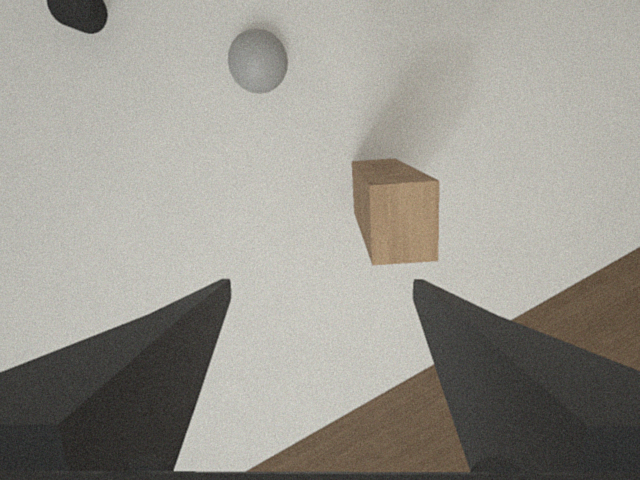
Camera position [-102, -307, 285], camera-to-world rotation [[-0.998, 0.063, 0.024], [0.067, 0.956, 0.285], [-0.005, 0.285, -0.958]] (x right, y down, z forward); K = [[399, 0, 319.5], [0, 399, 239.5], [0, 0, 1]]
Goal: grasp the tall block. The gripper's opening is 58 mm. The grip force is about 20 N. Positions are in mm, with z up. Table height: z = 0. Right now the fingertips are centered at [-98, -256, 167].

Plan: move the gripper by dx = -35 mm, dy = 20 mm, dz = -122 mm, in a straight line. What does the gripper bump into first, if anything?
The tall block

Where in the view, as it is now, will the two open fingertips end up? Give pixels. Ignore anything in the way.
[334, 235] and [426, 235]

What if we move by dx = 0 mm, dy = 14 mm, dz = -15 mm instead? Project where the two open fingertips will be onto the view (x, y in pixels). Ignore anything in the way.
[244, 306] and [404, 306]

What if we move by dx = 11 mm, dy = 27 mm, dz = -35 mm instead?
[231, 315] and [367, 315]
